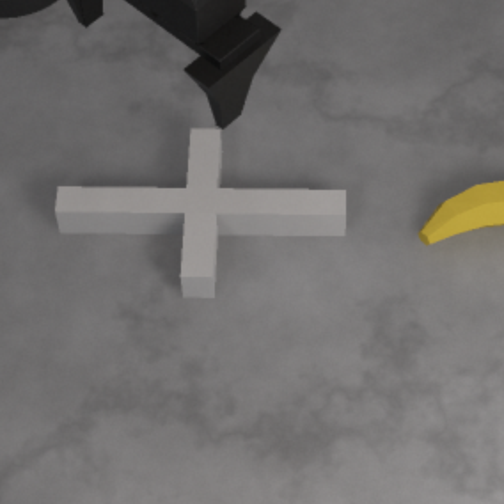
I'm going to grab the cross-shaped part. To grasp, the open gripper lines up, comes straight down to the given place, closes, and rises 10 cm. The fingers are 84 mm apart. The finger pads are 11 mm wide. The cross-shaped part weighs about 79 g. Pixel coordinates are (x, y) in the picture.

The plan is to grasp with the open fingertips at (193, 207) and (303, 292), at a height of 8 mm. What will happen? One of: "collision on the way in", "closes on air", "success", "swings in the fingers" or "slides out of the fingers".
collision on the way in
